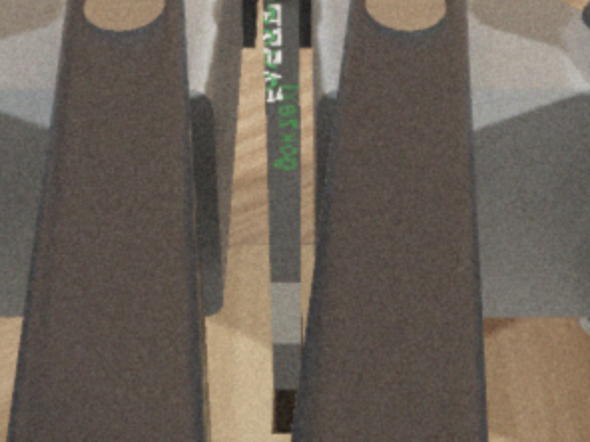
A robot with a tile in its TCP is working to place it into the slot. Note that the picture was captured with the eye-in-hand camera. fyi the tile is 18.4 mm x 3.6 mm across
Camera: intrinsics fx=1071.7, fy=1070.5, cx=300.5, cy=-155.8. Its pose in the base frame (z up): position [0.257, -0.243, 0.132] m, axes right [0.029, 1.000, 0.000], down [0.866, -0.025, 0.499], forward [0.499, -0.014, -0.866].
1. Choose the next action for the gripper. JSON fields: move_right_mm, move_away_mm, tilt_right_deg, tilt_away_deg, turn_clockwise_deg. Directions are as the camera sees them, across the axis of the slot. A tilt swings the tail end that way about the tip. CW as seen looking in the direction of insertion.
{"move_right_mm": -0.1, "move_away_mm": 0.0, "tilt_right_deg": 0, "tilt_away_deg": 0, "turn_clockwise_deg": 0}

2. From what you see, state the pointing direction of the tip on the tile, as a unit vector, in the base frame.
[1.00, -0.03, 0.00]

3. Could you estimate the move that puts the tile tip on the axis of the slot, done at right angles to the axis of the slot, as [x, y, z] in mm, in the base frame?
[0.0, -0.1, 0.0]

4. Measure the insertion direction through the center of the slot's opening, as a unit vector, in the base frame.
[1.00, -0.03, 0.00]

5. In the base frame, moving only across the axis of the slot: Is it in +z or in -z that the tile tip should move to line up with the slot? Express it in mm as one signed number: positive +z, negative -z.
0
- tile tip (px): (287, 325)
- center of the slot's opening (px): (287, 367)
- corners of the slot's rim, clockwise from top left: (274, 307), (302, 307), (303, 434), (271, 434)
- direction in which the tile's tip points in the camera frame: [0.00, 0.87, 0.50]
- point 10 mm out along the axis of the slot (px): (287, 320)
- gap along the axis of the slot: 9 mm
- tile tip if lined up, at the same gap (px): (287, 326)
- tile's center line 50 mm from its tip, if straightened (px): (285, 37)
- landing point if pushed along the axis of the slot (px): (288, 367)
